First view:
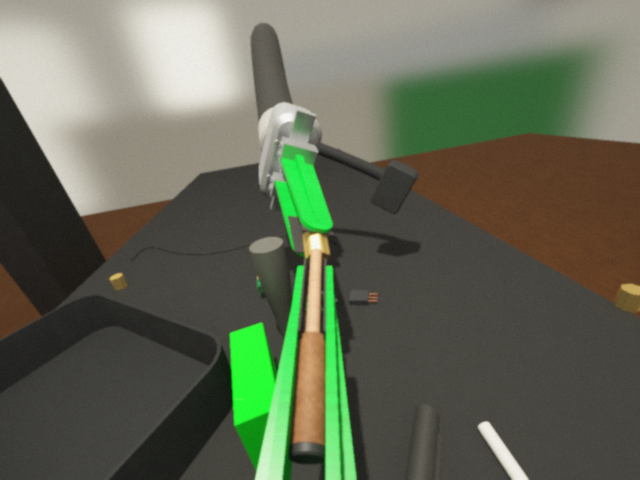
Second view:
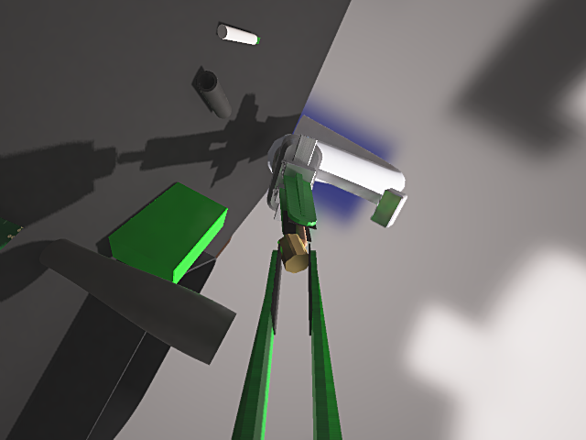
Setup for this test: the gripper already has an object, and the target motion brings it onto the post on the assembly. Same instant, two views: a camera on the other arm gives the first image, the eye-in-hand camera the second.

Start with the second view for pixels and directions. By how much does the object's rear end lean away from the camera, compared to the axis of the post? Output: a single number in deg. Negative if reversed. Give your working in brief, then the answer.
Leading end at (289, 242)
10 mm back along its center line: (294, 254)
If it were straight, that would be at (289, 251)
The difference has a component of 3.8 px further from the camera
At about 1.51 px/mm, that's 3.8 / 1.51 = 2.5 mm
Its rear end leans asin(2.5 / 10) = 14° that way, so its leading end points nearer to the camera
So: +14
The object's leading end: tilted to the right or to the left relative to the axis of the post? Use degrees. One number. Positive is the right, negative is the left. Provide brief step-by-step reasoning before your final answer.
Leading end at (289, 242)
10 mm back along its center line: (294, 254)
If it were straight, that would be at (289, 251)
The difference has a component of 4.3 px to the right
At about 1.77 px/mm, that's 4.3 / 1.77 = 2.4 mm
Its rear end leans asin(2.4 / 10) = 14° that way, so its leading end points to the left
So: -14
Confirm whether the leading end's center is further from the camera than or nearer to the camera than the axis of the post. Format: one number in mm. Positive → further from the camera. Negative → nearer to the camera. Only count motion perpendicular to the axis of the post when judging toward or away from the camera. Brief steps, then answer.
The second view: leading end at (289, 242), post at (302, 245)
The first view: leading end at (317, 258), post at (316, 250)
Let g be the gap along the axis, d the offset away from the second view's camera, and s the offset to the right in the second view
s ≈ -8.0 mm
In the second view it looks -2.5 mm out along the axis: 0.51 g + 0.86 d + 0.04 s = -2.5
In the first view it looks 1.1 mm across the axis (right is positive): -0.94 d + 0.34 s = 1.1
Solving: g = 2.6 mm, d = -4.1 mm
So: -4.1
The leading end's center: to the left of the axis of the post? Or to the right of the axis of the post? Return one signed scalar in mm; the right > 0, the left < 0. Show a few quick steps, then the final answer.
Leading end at (289, 242), post at (302, 245)
Gap along the axis ≈ 2.7 mm
Pushed straight on, it lands at (288, 240)
Its miss has a component of 13.1 px to the left
Scale that way ≈ 1.64 px/mm
Offset = 13.1 / 1.64 = 8.0 mm
So: -8.0
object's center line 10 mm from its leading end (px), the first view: (316, 244)
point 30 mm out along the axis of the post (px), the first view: (317, 220)
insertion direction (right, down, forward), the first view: [-0.02, 0.62, -0.78]
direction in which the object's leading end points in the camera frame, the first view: [0.12, 0.84, -0.53]
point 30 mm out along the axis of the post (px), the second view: (306, 275)
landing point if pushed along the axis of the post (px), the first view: (317, 261)
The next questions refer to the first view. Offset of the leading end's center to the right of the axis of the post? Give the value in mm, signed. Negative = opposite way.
+1.1
